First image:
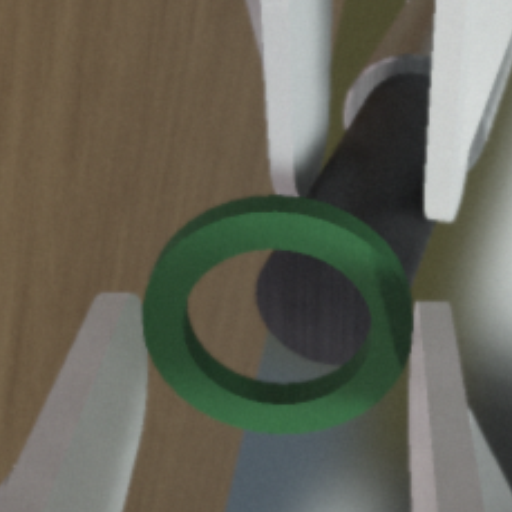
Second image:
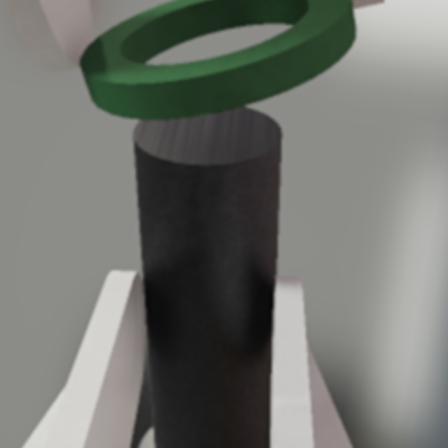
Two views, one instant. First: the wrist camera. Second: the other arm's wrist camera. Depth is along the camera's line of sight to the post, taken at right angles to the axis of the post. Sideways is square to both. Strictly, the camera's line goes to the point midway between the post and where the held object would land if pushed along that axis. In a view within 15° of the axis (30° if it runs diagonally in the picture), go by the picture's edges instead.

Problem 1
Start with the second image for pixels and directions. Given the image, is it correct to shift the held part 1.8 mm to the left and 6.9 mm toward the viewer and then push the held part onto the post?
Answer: Not yet. That move goes the wrong way. Swing the held part's rear end 13° to the right, pivoting on its leading end. Shift the held part 1.8 mm to the left and 6.9 mm away from the viewer. Then guide it straight on.
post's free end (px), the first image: (325, 305)
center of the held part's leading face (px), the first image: (280, 310)
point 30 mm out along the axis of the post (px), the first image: (250, 459)
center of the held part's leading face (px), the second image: (222, 60)
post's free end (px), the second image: (207, 131)
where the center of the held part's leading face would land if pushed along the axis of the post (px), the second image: (222, 154)
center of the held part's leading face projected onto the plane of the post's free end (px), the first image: (308, 258)
